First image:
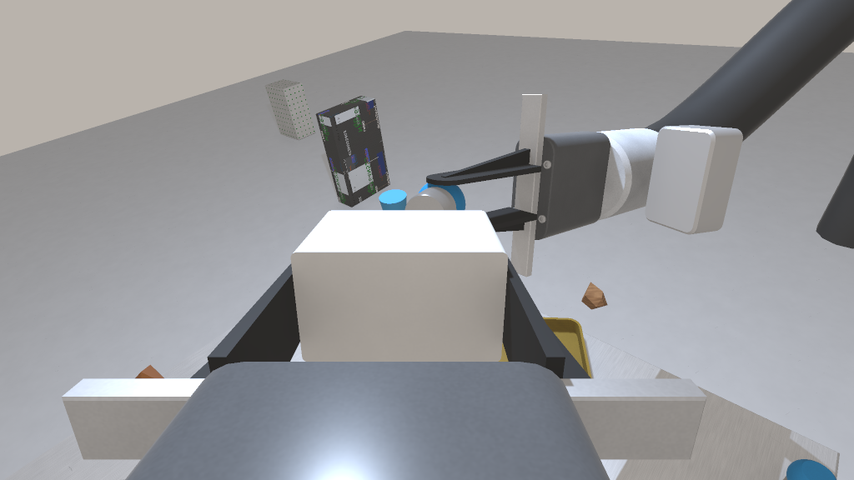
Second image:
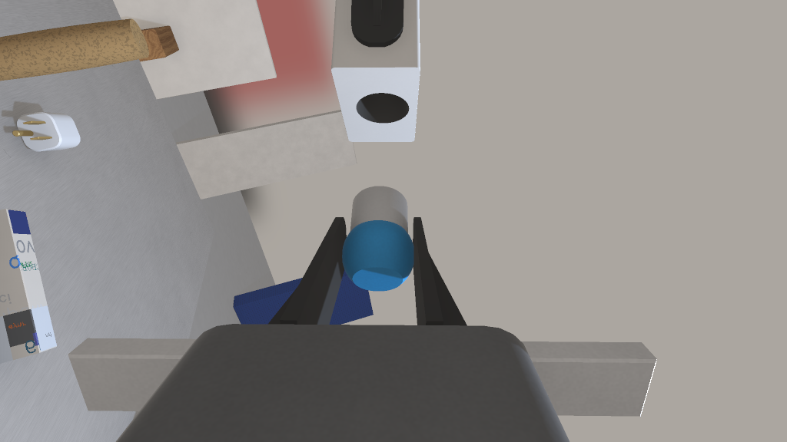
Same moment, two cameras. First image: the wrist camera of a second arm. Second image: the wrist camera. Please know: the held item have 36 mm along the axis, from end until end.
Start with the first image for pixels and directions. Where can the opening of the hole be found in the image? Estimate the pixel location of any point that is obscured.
(410, 250)

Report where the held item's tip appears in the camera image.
(424, 216)

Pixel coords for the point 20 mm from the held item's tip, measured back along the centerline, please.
(437, 206)

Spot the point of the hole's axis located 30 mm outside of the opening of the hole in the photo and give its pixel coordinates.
(412, 227)

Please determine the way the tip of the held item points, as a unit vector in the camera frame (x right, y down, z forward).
[-0.34, 0.31, -0.89]

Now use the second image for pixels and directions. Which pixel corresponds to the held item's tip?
(380, 203)

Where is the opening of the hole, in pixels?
(382, 109)

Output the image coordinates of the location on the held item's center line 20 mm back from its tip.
(378, 243)

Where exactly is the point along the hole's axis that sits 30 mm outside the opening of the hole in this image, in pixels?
(381, 168)

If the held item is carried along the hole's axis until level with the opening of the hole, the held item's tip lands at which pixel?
(382, 102)

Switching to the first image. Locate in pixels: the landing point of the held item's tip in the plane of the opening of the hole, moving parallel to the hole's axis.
(424, 250)

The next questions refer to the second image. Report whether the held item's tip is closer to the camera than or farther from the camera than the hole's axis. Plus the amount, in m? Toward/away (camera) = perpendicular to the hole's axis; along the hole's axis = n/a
0.0052 m closer

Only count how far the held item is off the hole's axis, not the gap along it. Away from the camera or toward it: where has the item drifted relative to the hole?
Toward it

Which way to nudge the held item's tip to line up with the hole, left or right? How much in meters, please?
0.0003 m right

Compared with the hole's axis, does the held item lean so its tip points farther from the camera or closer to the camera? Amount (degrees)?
20° farther

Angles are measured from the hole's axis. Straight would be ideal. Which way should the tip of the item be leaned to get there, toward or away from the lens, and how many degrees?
Toward the lens, 20°

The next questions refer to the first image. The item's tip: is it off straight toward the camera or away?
Away, by 2°.

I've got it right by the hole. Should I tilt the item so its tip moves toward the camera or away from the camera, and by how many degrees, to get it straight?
Tip toward the camera, 2°

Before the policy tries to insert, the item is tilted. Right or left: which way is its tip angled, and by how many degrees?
Left, 20 degrees

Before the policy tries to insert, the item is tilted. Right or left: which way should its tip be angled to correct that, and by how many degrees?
Right, 20 degrees
